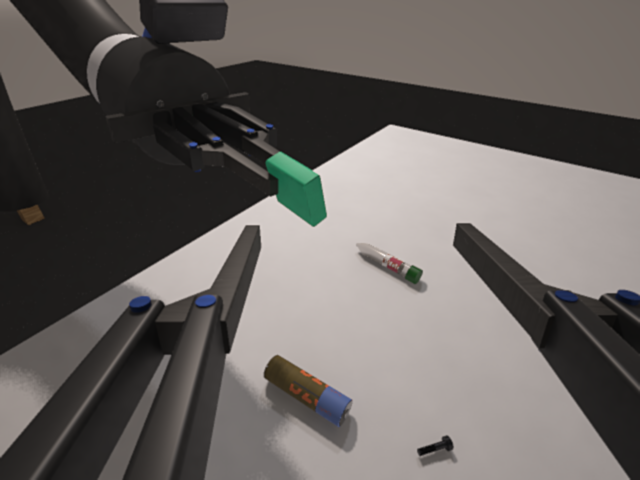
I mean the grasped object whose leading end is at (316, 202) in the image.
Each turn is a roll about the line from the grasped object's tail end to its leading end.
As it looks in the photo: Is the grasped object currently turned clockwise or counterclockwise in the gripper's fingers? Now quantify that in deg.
17 degrees counterclockwise
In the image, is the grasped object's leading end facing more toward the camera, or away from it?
toward
